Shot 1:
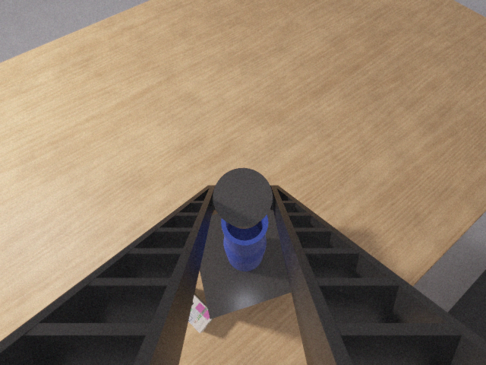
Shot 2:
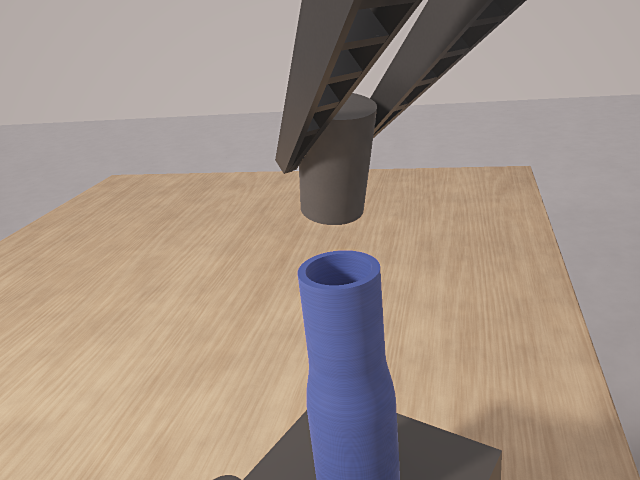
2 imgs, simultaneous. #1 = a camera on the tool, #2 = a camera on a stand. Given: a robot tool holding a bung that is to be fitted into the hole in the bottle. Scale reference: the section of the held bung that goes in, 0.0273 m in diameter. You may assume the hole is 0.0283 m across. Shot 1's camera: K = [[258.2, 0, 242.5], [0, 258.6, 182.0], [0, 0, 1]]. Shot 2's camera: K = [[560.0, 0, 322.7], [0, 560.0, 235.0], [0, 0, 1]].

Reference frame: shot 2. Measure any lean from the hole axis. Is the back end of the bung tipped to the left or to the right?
right
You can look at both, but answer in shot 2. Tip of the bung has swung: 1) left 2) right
1
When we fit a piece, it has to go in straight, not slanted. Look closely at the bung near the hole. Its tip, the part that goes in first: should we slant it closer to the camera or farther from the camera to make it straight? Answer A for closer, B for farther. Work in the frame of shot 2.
A
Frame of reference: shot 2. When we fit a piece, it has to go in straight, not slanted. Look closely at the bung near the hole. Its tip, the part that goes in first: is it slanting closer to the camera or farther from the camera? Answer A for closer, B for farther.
B
